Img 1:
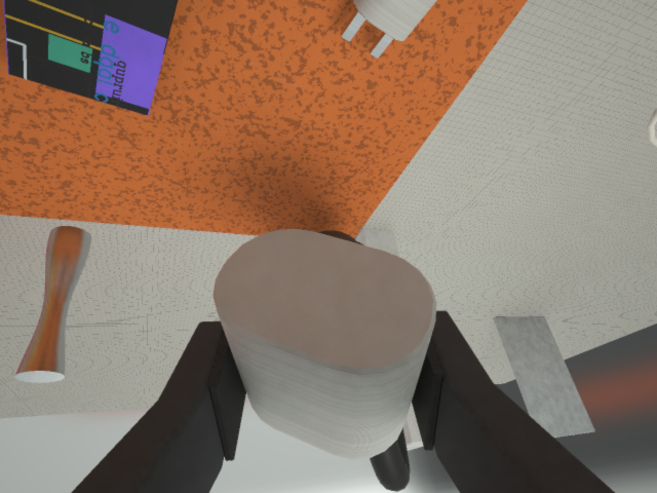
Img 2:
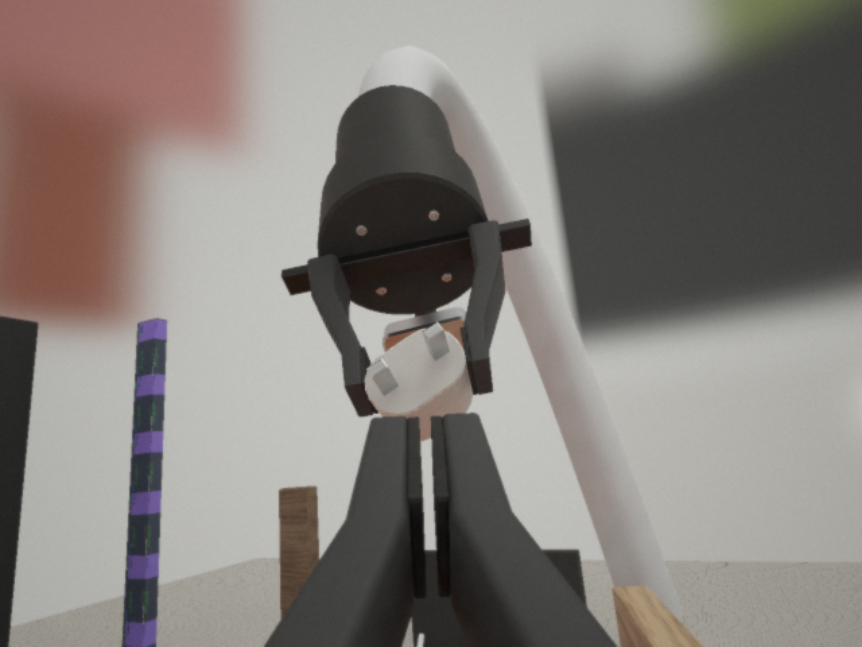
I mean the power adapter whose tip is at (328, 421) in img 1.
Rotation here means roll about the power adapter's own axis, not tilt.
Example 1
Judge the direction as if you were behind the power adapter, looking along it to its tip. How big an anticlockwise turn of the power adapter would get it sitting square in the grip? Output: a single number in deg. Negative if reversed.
25
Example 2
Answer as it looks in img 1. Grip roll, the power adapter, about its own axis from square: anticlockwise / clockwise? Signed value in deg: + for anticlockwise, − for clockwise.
-25
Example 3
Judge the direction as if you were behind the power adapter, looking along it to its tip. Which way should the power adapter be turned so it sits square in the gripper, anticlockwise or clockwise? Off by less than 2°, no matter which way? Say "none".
anticlockwise
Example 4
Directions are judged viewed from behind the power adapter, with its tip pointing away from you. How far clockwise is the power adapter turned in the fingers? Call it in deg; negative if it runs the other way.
25
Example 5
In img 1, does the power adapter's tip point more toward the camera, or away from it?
away
